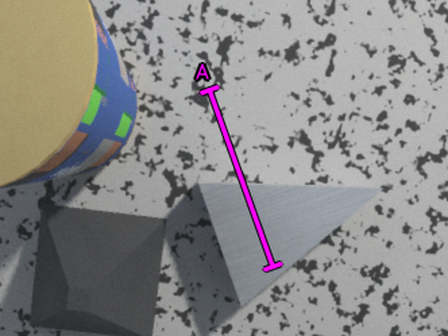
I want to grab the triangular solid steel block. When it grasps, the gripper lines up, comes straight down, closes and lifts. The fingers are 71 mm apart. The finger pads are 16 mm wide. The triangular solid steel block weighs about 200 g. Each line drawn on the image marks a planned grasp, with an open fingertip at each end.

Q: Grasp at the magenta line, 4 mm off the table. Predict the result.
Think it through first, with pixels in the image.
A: Open fingertips: (209, 90) and (272, 266)
Way in: a finger hits the triangular solid steel block at (284, 270).
Answer: A finger hits the triangular solid steel block on the way in.
